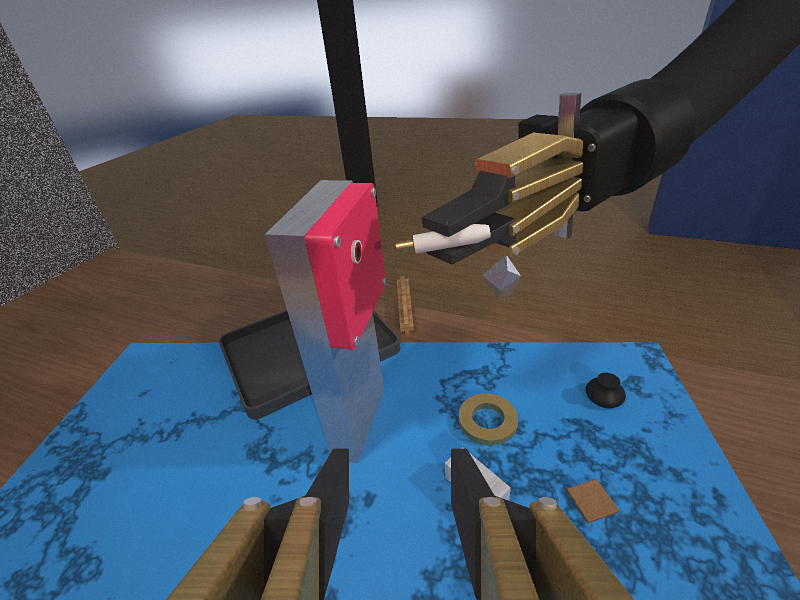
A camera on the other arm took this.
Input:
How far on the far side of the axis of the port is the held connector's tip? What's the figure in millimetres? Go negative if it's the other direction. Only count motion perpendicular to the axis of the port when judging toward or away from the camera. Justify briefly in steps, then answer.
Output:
Tip at [395, 247], port at [358, 251]
Gap along the axis ≈ 23.5 mm
Pushed straight in, it lands at [356, 246]
Its miss has a component of 2.2 px to the near side
Scale that way ≈ 0.59 px/mm
Offset = 2.2 / 0.59 = 3.7 mm
=> -3.7

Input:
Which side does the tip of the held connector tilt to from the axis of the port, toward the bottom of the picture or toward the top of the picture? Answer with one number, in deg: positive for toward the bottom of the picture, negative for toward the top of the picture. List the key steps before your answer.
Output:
Tip at [395, 247]
50 mm back along its center line: [484, 232]
If it were straight, that would be at [485, 251]
The difference has a component of 20.0 px toward the top of the picture
At about 1.86 px/mm, that's 20.0 / 1.86 = 10.8 mm
Its rear end leans asin(10.8 / 50) = 12° that way, so its tip points toward the bottom of the picture
=> 12

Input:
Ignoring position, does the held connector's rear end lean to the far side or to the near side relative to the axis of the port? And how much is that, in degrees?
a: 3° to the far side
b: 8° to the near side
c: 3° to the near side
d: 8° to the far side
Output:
d
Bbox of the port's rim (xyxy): [356, 246, 359, 257]
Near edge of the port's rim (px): [356, 251]
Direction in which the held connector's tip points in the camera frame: [-0.98, 0.16, 0.12]
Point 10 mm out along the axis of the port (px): [374, 252]
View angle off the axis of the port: 70°
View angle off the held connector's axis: 84°
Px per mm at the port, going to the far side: 0.6
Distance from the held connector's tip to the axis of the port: 5.0 mm
